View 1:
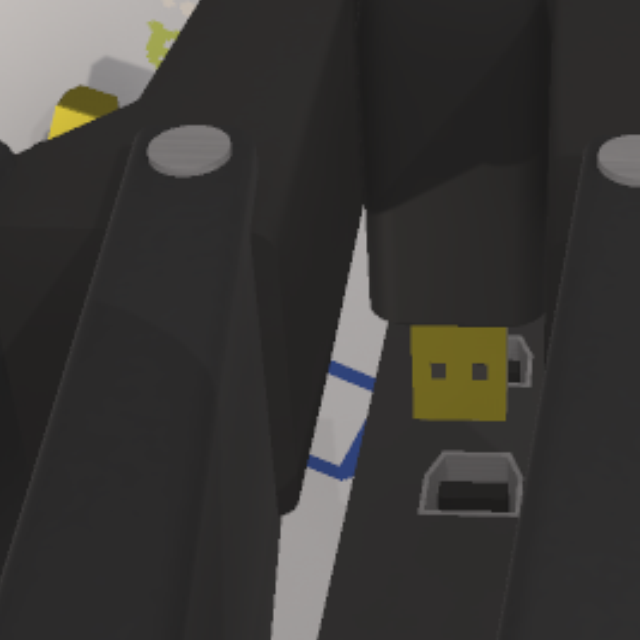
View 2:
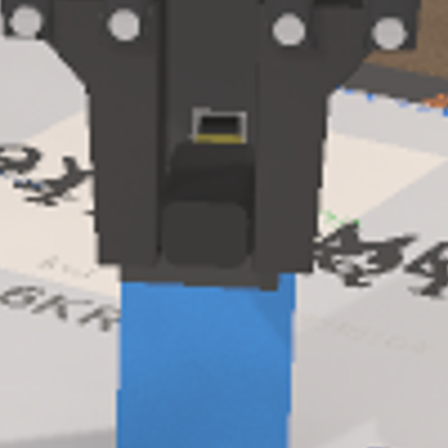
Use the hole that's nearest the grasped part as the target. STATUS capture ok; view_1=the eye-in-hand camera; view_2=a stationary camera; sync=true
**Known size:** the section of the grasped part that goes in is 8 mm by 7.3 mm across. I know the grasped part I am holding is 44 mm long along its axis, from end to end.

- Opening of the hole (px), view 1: (472, 483)
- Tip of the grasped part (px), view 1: (462, 393)
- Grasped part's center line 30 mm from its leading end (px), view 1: (458, 103)
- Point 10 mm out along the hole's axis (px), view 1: (469, 396)
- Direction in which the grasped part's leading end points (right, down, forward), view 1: [-0.02, 0.86, 0.50]
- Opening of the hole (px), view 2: (218, 135)
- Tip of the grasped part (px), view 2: (220, 155)
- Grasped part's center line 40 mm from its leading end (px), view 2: (206, 227)
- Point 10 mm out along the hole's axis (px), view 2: (216, 154)
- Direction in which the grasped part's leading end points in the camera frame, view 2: [0.14, -0.17, 0.98]
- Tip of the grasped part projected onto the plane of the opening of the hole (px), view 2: (222, 135)
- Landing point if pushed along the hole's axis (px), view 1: (466, 482)

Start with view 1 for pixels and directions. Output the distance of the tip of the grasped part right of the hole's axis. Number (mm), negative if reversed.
-1

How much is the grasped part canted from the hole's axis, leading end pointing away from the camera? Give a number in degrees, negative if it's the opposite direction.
3

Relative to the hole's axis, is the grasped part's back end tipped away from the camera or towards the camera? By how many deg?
Towards, 3°

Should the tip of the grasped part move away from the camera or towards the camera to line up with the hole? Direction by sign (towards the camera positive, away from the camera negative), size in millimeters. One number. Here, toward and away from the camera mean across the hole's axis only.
0

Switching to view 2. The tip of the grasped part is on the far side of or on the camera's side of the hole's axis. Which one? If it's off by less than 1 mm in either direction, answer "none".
none

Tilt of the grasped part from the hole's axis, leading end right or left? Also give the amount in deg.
Right, 2°

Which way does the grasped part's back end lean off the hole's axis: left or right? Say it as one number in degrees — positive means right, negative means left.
-2
